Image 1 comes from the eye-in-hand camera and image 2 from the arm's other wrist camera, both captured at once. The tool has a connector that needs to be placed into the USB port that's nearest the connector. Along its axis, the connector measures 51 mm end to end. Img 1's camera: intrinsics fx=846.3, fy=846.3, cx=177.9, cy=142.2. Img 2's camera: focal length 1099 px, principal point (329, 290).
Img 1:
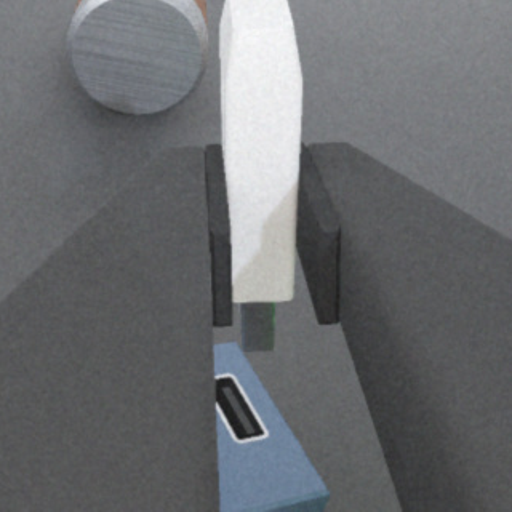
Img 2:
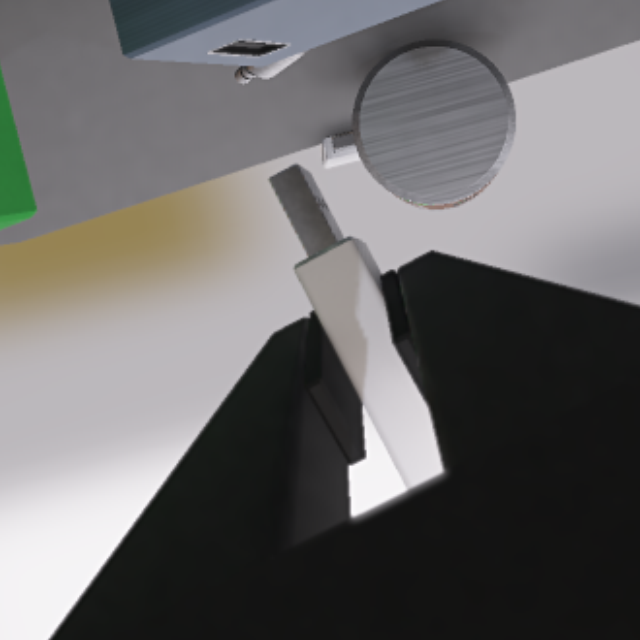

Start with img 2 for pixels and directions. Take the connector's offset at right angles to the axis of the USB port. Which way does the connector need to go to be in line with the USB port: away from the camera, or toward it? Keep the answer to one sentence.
It needs to go away from the camera.
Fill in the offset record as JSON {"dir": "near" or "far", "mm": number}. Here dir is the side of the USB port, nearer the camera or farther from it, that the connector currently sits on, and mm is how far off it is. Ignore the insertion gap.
{"dir": "near", "mm": 0.6}
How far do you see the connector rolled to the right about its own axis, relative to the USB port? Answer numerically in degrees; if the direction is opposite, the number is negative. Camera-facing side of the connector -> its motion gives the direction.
23
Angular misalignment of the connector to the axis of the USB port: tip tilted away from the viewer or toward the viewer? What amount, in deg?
4° away
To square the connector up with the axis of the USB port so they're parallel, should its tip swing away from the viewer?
No
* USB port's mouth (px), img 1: (234, 407)
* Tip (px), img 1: (255, 323)
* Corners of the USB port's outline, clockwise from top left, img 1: (204, 380), (231, 376), (266, 435), (237, 441)
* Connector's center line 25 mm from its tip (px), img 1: (256, 184)
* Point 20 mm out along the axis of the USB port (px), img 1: (265, 312)
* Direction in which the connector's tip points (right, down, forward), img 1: [0.04, 0.85, 0.53]
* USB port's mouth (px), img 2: (250, 48)
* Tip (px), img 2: (289, 174)
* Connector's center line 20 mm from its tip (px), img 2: (356, 303)
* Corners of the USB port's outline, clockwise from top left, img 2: (209, 52), (239, 40), (288, 45), (259, 56)
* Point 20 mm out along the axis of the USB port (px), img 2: (285, 189)
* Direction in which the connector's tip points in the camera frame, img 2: [-0.46, -0.89, 0.05]
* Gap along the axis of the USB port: 18.2 mm
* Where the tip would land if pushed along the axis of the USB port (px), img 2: (257, 45)
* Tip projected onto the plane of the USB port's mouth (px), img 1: (227, 408)
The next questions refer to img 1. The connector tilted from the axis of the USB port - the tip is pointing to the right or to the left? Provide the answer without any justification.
Right
